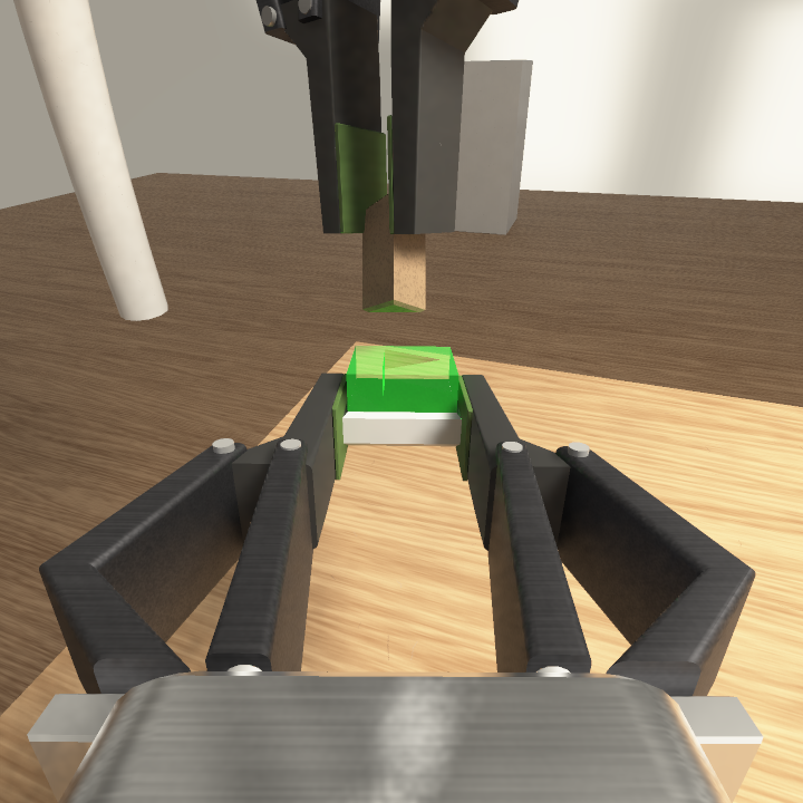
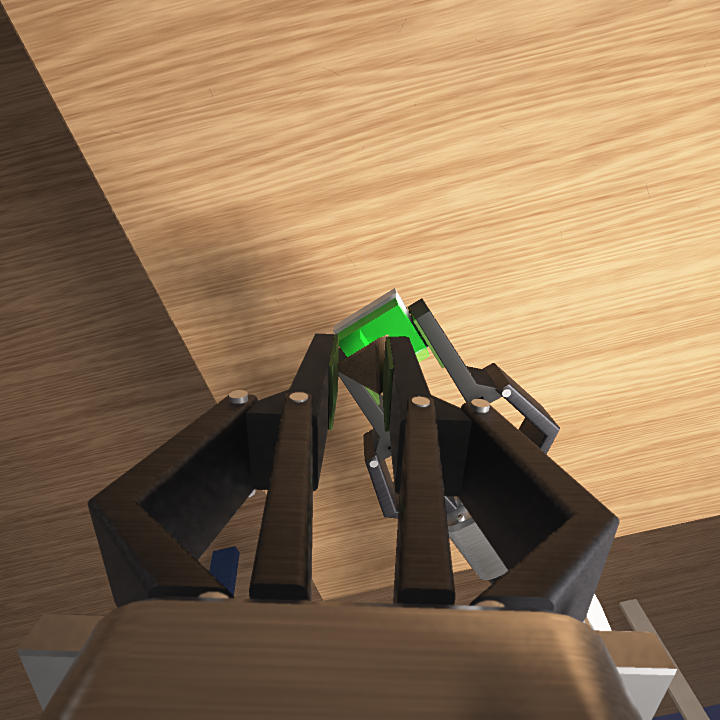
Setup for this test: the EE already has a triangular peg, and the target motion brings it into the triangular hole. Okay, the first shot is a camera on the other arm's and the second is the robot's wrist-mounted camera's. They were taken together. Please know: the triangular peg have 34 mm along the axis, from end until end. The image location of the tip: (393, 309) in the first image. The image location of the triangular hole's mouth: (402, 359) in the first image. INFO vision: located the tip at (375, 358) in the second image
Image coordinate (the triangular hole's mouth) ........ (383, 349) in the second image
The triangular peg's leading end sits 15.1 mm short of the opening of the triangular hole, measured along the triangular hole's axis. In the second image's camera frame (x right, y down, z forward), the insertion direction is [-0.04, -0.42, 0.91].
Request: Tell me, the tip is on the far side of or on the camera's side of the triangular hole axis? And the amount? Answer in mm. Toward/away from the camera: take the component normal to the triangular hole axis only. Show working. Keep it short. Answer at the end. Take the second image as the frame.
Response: The second image: tip at (375, 358), triangular hole at (383, 349)
The first image: tip at (393, 309), triangular hole at (402, 359)
Let g be the gap along the axis, d the offset away from the second image's camera, and s the offset to the right in the second image
s ≈ -4.4 mm
In the second image it looks 3.2 mm out along the axis: 0.39 g + 0.92 d + 0.03 s = 3.2
In the first image it looks 15.7 mm out along the axis: 0.95 g - 0.28 d - 0.12 s = 15.7
Solving: g = 15.1 mm, d = -2.8 mm
Answer: 2.8 mm to the camera's side

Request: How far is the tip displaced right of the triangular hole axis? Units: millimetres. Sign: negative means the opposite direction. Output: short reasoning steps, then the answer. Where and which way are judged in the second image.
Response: Tip at (375, 358), triangular hole at (383, 349)
Gap along the axis ≈ 15.1 mm
Pushed straight in, it lands at (373, 345)
Its miss has a component of 9.4 px left
Scale that way ≈ 2.11 px/mm
Offset = 9.4 / 2.11 = 4.5 mm
Answer: -4.5

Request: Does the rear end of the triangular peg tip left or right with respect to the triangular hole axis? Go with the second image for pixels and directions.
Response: Left

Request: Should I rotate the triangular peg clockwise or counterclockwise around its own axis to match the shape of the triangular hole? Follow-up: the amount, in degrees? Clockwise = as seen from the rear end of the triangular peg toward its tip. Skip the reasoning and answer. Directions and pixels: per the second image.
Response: 31 degrees clockwise

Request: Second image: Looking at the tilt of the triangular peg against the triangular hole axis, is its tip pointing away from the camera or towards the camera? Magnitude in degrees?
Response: 20 degrees away

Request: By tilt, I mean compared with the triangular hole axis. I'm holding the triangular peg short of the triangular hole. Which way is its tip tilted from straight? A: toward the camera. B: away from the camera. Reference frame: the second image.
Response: B
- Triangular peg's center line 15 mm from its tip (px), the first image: (393, 262)
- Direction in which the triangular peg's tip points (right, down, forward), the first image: [0.00, 1.00, 0.05]
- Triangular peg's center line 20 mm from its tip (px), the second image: (368, 363)
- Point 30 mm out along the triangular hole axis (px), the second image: (389, 376)
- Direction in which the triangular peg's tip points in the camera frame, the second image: [0.16, -0.13, 0.98]
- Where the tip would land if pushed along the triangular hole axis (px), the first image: (393, 355)

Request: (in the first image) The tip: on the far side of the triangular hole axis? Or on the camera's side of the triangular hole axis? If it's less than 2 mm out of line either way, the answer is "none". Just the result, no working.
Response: Far side
